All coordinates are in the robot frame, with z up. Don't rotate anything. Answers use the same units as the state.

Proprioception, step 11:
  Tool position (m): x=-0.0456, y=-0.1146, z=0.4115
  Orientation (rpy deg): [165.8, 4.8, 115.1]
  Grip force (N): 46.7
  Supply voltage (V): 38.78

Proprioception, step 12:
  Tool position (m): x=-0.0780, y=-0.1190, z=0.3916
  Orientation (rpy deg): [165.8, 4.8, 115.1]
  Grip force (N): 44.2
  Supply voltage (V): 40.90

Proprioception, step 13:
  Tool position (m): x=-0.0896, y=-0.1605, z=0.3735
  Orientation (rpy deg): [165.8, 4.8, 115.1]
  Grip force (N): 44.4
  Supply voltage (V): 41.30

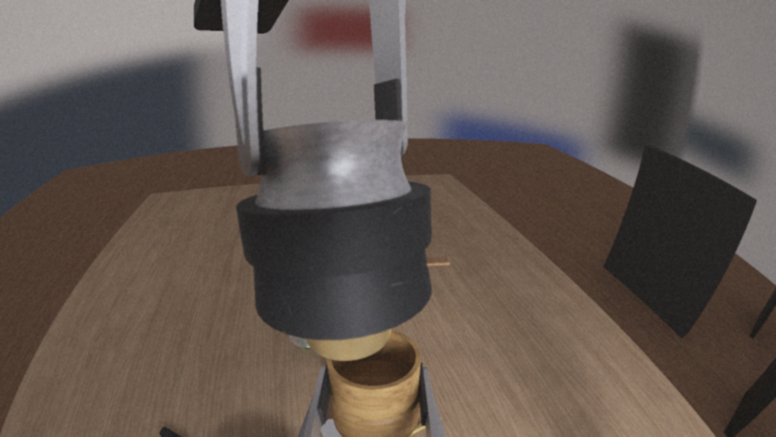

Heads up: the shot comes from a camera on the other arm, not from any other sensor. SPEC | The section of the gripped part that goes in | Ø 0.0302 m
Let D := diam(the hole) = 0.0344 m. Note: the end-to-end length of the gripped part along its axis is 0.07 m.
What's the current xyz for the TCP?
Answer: x=-0.0896, y=-0.1605, z=0.3735
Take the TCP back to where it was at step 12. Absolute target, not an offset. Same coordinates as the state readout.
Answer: x=-0.0780, y=-0.1190, z=0.3916
